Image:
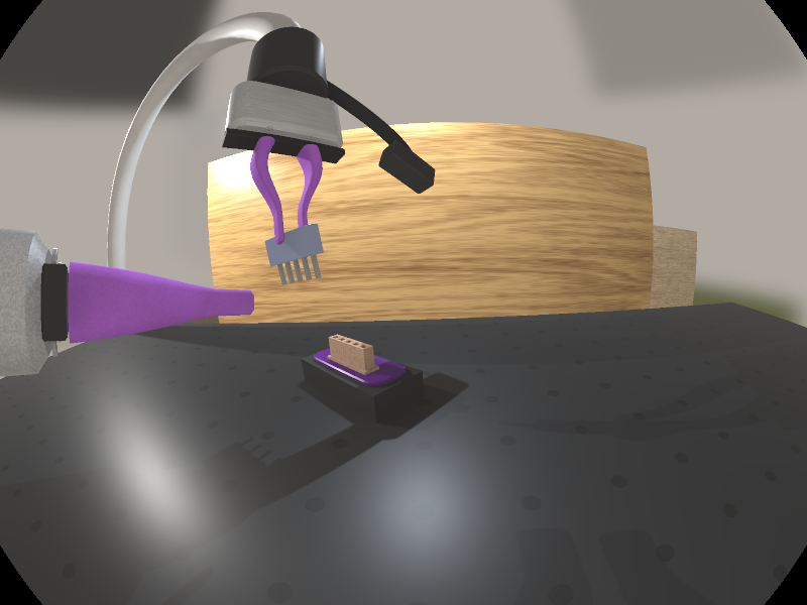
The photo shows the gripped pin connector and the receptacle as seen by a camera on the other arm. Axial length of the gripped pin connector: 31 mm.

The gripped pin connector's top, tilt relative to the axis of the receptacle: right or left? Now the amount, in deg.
9° left
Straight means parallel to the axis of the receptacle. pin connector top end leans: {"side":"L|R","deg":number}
{"side":"L","deg":9}
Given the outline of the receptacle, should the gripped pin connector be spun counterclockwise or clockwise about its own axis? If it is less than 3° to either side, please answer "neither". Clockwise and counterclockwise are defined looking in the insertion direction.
clockwise
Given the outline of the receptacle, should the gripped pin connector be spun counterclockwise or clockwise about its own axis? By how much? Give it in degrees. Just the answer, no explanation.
16° clockwise
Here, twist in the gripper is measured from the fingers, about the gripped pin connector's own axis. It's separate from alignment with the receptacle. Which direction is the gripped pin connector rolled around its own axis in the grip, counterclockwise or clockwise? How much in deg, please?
19° counterclockwise
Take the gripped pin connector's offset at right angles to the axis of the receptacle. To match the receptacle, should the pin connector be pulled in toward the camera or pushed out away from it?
Pushed out
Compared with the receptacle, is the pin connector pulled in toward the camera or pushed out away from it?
Pulled in
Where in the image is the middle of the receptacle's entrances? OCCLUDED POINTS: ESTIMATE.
(349, 341)
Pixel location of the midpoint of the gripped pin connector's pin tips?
(300, 281)
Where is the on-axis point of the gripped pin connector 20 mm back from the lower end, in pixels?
(293, 249)
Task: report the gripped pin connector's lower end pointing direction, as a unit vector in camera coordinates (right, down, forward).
[0.20, 0.96, 0.21]
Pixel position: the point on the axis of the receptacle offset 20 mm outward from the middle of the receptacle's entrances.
(346, 312)
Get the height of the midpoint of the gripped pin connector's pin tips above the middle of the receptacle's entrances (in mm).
44.5
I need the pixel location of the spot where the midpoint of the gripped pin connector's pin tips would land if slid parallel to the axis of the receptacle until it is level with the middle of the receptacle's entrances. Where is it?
(309, 350)
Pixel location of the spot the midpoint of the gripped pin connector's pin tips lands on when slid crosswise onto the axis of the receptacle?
(343, 276)
